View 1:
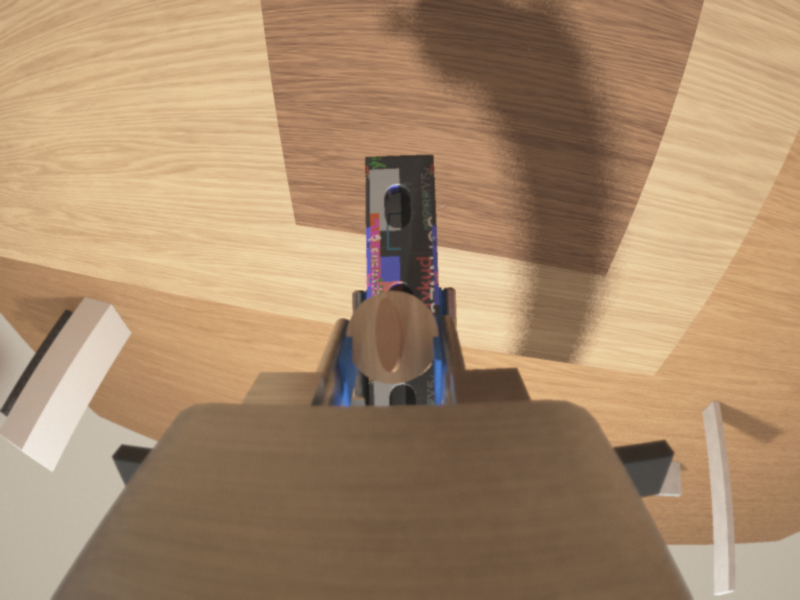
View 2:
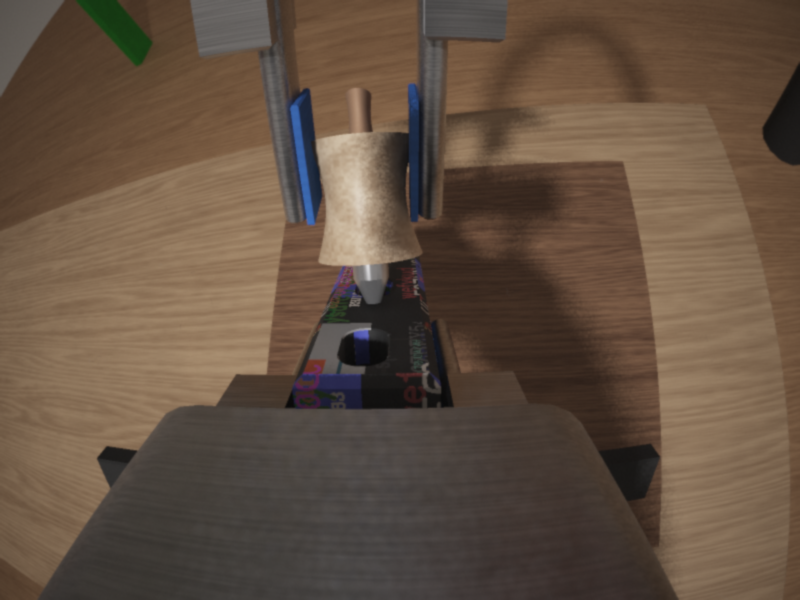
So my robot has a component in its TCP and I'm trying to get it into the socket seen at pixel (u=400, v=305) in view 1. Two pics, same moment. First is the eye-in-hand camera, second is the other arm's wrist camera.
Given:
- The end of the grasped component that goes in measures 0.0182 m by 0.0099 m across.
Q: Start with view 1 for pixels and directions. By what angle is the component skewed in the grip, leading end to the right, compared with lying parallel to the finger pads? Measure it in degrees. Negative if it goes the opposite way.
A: 3
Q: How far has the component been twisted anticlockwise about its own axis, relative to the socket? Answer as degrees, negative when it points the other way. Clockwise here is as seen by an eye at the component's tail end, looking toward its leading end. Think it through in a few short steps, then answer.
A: Across its leading end, its midline runs from (402, 334) to (403, 353)
Matched to the socket, that would run from (403, 334) to (403, 353)
So it's rolled about 2° anticlockwise
Answer: 2
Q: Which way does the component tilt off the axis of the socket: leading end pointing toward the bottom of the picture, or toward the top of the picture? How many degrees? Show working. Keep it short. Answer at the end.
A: Leading end at (403, 343)
50 mm back along its center line: (390, 336)
If it were straight, that would be at (398, 353)
The difference has a component of 16.6 px toward the top of the picture
At about 3.24 px/mm, that's 16.6 / 3.24 = 5.1 mm
Its tail end leans asin(5.1 / 50) = 6° that way, so its leading end points toward the bottom of the picture
Answer: 6° down
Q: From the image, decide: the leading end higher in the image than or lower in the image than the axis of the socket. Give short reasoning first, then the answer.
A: Leading end at (403, 343), socket at (400, 305)
Gap along the axis ≈ 1.2 mm
Pushed straight in, it lands at (403, 343)
Its miss has a component of 38.1 px toward the bottom of the picture
Scale that way ≈ 2.36 px/mm
Offset = 38.1 / 2.36 = 16.1 mm
Answer: Lower
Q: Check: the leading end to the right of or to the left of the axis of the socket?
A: Right
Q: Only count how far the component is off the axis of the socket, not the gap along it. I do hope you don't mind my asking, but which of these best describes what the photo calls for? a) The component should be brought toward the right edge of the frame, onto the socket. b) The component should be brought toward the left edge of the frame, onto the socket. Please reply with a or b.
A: b
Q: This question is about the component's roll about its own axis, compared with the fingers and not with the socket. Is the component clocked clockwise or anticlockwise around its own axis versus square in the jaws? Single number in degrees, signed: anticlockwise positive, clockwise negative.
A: 2
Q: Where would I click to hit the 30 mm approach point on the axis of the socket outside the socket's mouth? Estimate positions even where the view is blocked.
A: (397, 303)
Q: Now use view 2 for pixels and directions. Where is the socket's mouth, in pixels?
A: (374, 286)
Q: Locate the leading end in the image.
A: (374, 300)
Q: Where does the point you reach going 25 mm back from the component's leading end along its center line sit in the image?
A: (367, 213)
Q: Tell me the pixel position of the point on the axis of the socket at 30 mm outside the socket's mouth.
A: (370, 194)
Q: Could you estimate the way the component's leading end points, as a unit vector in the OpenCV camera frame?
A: [0.07, 0.97, 0.25]
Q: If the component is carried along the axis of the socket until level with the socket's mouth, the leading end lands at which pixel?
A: (374, 304)
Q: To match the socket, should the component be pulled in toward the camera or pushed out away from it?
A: Pushed out
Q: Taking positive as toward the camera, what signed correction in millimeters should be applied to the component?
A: -16.2 mm
